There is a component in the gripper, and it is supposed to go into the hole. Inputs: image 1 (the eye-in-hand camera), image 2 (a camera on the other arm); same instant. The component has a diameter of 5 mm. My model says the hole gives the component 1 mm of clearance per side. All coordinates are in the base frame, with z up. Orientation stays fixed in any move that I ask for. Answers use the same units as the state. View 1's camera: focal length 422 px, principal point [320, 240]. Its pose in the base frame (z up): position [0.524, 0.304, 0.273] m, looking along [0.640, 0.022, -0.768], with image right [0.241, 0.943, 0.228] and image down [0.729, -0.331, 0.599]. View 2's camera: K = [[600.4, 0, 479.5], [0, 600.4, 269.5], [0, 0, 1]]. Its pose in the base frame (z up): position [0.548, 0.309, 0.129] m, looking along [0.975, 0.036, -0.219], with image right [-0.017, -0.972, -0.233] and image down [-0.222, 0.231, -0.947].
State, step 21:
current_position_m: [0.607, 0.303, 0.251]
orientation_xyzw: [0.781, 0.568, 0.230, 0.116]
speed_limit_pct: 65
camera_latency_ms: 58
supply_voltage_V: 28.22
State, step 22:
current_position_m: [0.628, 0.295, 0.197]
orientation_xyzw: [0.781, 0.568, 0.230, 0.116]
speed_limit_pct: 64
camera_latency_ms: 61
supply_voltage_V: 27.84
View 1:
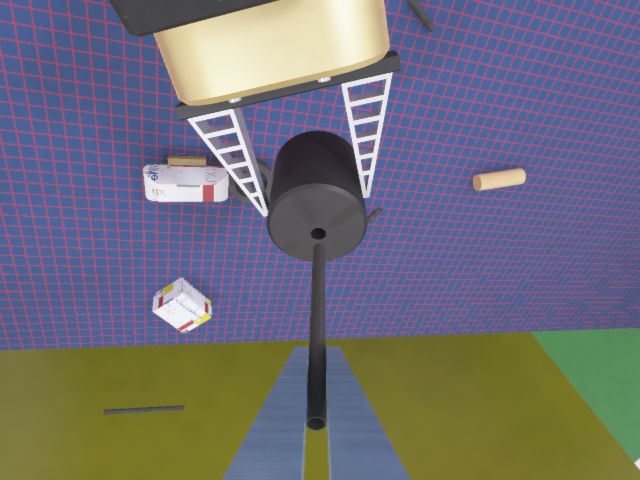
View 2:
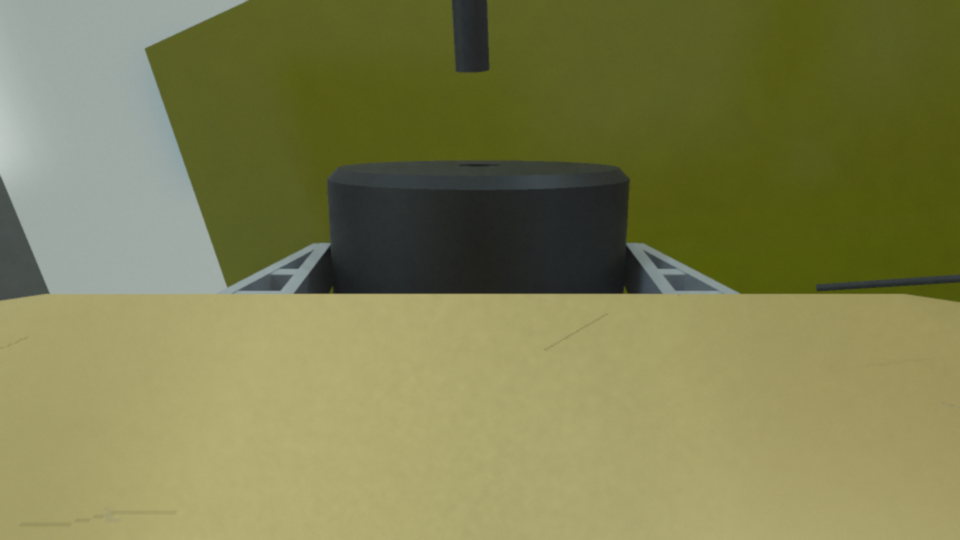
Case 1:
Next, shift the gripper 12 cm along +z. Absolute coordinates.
[0.628, 0.295, 0.317]
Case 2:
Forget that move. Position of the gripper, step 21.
[0.607, 0.303, 0.251]
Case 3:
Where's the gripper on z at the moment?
0.197 m
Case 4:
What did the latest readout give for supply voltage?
27.84 V
